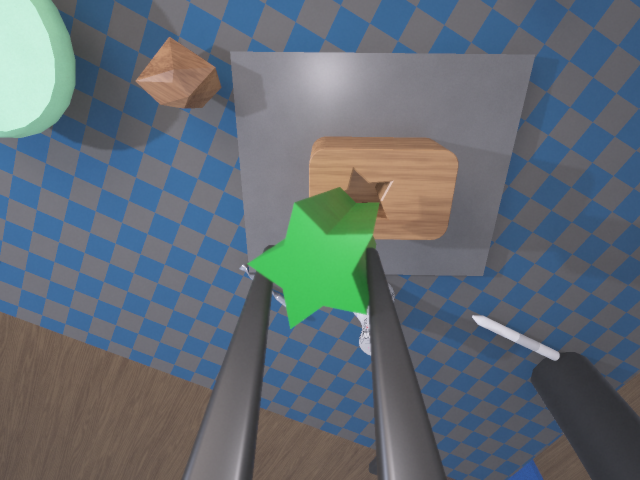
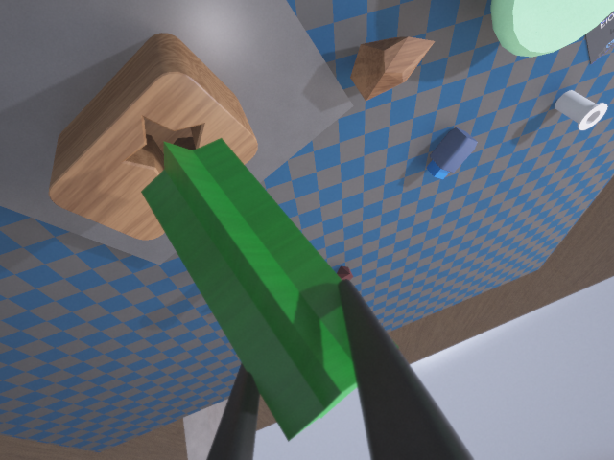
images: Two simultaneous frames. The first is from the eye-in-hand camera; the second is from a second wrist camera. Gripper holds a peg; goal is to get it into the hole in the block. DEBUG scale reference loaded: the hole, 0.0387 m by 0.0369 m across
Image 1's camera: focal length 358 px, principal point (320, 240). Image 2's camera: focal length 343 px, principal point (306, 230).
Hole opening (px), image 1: (362, 200)
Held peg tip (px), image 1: (348, 221)
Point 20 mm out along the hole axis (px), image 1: (365, 212)
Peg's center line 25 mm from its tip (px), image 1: (343, 228)
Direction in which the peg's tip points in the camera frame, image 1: [0.18, -0.19, 0.97]
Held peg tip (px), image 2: (189, 173)
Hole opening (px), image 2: (171, 153)
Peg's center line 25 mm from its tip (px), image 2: (218, 213)
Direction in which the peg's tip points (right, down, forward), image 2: [-0.59, -0.68, 0.44]
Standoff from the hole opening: 27.1 mm
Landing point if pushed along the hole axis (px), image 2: (181, 136)
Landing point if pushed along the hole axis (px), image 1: (346, 204)
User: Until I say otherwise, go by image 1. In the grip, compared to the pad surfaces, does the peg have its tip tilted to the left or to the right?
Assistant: Right
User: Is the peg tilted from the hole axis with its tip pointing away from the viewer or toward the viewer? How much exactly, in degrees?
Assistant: 16° away
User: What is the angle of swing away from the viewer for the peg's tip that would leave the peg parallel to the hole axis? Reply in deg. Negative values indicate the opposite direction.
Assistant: -16
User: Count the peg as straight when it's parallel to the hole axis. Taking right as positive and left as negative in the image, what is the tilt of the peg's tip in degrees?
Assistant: 6°
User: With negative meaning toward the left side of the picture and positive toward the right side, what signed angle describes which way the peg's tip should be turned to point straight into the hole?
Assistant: -6°
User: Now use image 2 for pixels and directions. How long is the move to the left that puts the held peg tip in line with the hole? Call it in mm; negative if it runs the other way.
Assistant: 5.6
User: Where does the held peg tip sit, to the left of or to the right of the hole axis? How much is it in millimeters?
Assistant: 5.6 mm right
